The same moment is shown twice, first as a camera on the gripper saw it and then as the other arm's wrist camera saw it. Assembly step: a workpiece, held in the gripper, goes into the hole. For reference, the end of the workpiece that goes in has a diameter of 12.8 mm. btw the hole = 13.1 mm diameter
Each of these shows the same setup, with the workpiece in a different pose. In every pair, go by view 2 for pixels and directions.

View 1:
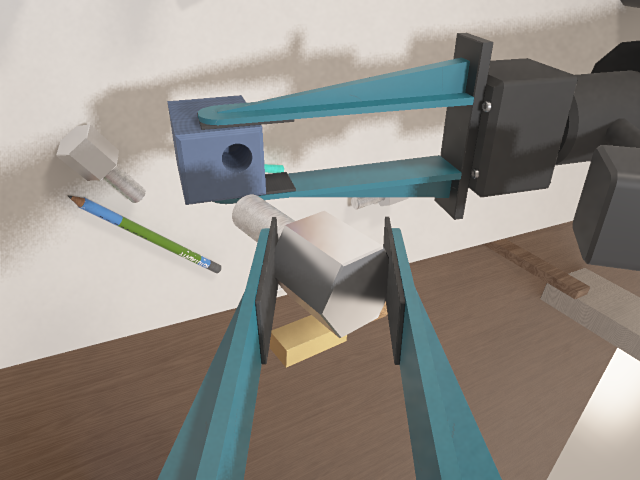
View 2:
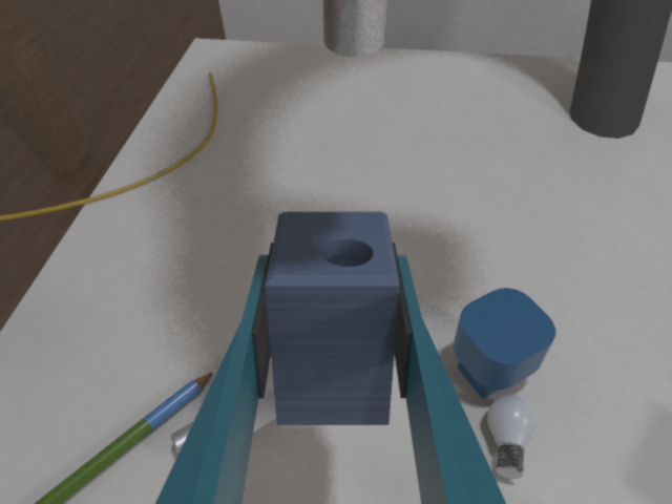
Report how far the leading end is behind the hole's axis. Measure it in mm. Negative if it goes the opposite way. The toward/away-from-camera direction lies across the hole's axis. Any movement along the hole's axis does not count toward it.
5.2

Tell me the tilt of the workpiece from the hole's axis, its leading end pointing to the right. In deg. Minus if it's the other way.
-0.8
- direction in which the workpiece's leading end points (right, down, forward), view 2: [0.00, 0.61, 0.79]

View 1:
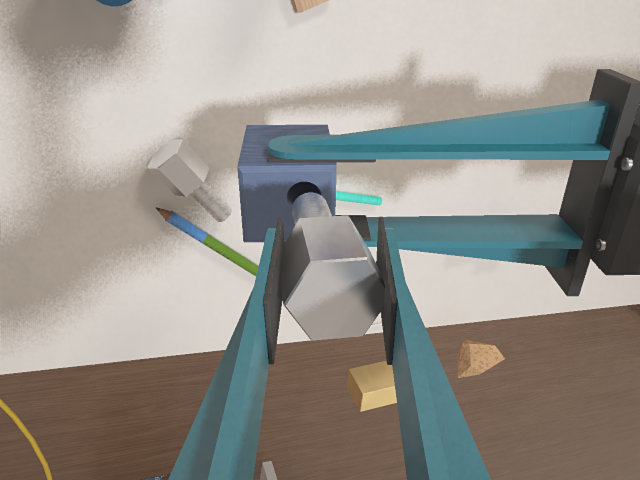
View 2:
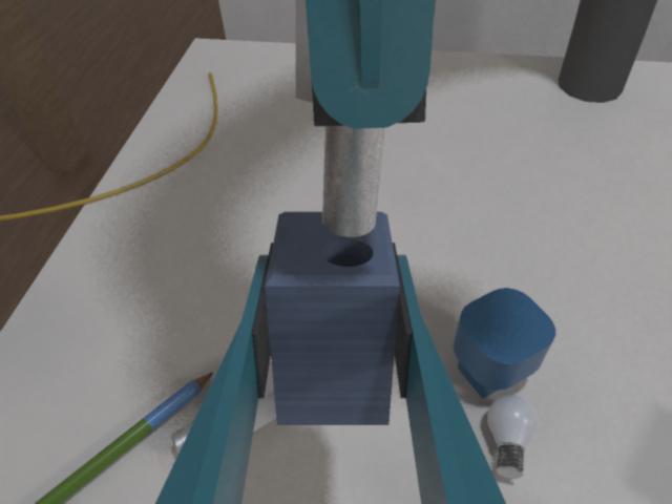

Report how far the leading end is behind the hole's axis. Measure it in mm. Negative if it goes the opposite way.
-1.6

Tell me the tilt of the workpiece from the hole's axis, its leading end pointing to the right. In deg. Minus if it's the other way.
-2.5
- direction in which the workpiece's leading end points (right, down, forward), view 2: [-0.04, 0.80, 0.60]

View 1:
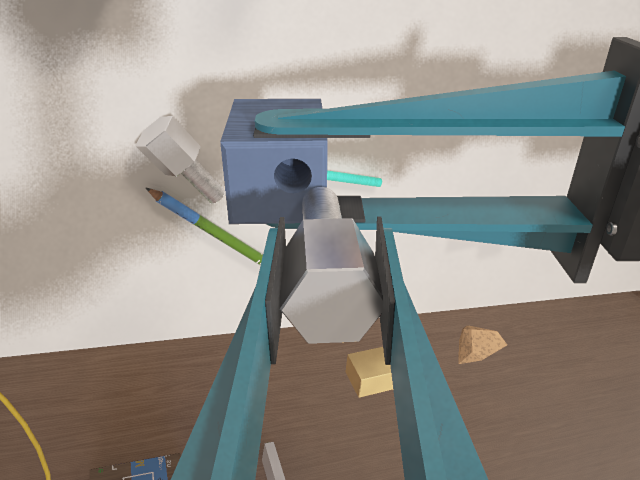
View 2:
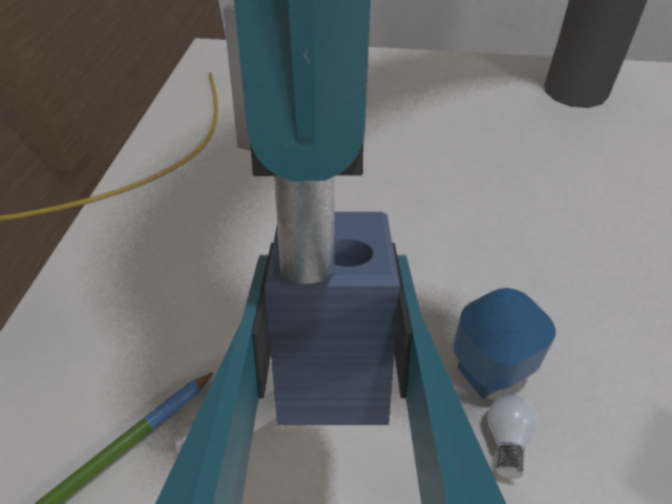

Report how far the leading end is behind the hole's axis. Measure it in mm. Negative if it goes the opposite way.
-9.2

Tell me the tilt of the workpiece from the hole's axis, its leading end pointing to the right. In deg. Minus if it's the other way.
0.0
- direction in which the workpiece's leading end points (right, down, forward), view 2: [0.00, 0.84, 0.55]

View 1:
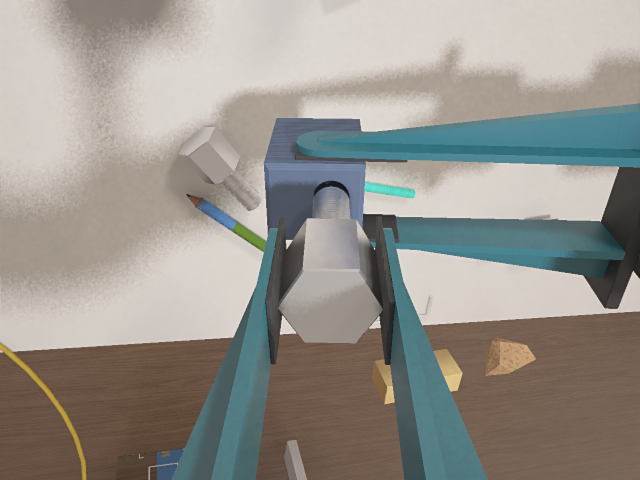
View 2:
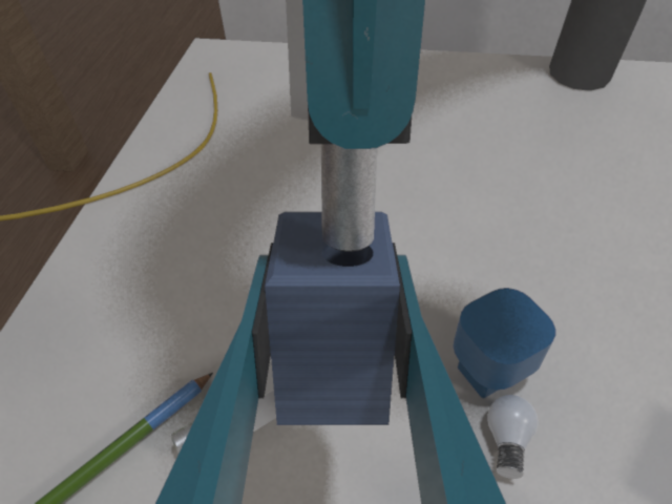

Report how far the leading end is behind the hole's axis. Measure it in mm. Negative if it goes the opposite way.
0.0

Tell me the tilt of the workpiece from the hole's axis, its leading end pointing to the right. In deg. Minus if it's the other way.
0.0
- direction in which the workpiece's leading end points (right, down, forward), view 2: [0.00, 0.85, 0.53]

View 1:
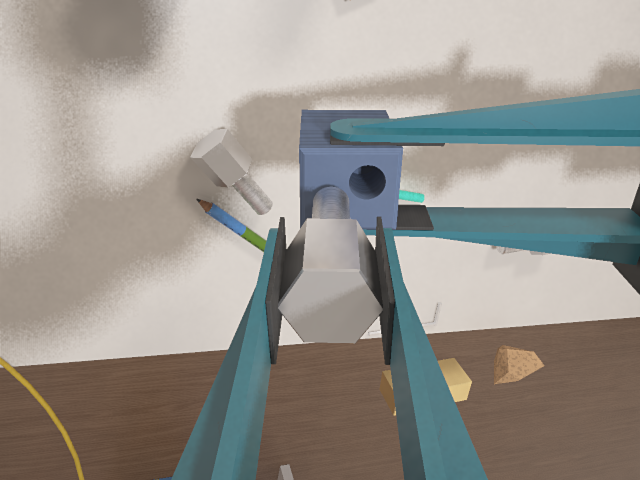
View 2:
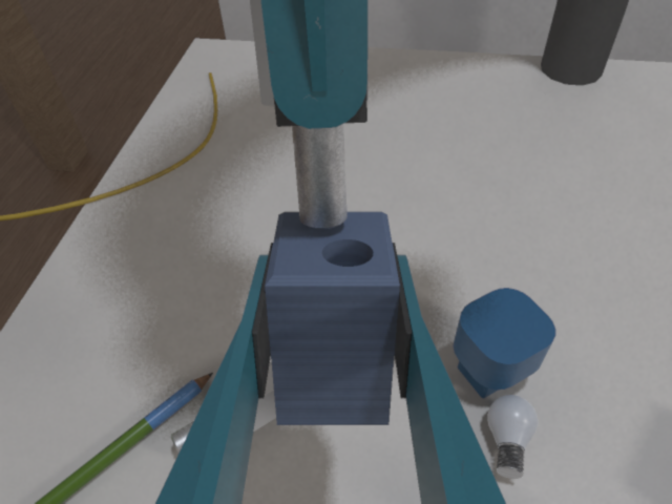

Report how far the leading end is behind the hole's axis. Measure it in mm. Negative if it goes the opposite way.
12.7

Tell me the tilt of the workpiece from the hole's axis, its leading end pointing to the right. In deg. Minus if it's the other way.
2.5
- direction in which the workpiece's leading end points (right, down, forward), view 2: [0.04, 0.86, 0.50]

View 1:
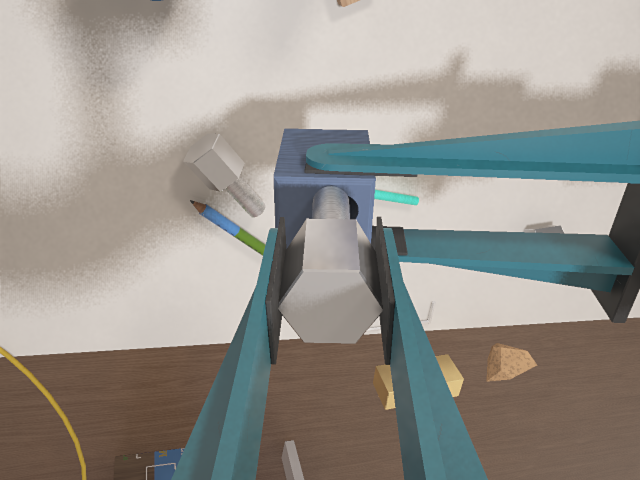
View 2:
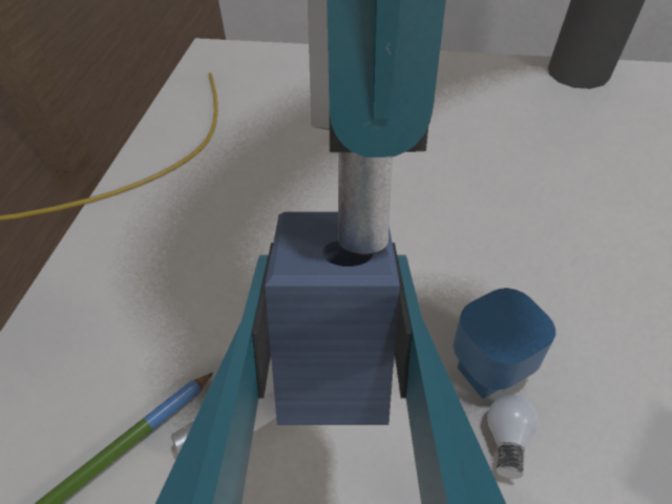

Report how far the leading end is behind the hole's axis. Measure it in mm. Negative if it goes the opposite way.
3.7

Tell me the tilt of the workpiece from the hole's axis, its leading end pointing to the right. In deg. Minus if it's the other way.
0.2
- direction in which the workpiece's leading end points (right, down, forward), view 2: [0.00, 0.85, 0.53]
